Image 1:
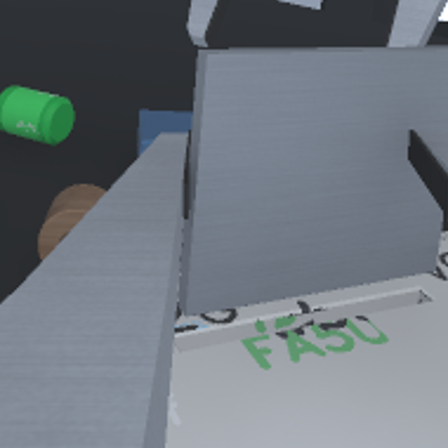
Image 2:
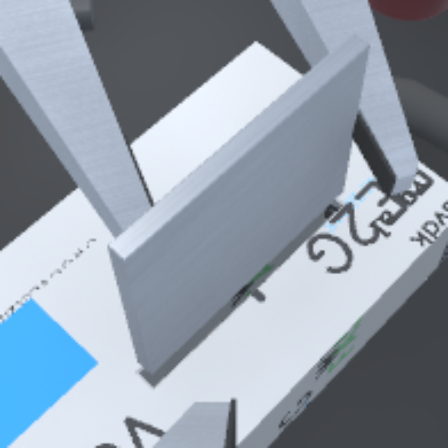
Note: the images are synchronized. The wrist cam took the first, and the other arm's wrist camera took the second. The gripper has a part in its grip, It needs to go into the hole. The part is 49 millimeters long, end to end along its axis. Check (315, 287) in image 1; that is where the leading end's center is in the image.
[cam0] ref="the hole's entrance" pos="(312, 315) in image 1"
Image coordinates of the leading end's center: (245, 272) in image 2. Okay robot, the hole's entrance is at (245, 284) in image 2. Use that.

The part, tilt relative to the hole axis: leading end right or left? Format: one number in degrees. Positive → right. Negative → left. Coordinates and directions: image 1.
0
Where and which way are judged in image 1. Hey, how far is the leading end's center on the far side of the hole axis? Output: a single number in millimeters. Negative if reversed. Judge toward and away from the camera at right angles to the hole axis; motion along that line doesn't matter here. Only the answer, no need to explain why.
0
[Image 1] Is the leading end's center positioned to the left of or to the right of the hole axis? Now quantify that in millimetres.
0 mm
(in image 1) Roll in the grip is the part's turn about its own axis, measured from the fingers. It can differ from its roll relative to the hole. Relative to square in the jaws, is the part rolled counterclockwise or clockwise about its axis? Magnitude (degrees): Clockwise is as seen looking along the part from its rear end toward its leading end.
25° counterclockwise
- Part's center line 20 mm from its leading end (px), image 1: (326, 193)
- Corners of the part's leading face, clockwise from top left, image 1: (177, 306), (423, 263), (435, 272), (185, 317)
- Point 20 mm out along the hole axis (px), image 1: (323, 222)
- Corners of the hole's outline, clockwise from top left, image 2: (138, 372), (327, 192), (343, 204), (153, 387)
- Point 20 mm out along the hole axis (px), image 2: (246, 239)
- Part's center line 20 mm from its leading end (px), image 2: (246, 225)
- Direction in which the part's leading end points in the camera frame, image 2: [-0.02, 0.49, 0.87]
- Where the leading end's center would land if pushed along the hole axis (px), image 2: (245, 285)
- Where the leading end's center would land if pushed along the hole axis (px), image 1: (312, 315)
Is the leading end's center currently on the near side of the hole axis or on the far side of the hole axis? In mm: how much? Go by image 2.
0 mm
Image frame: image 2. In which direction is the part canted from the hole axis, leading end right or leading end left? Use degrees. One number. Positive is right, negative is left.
0
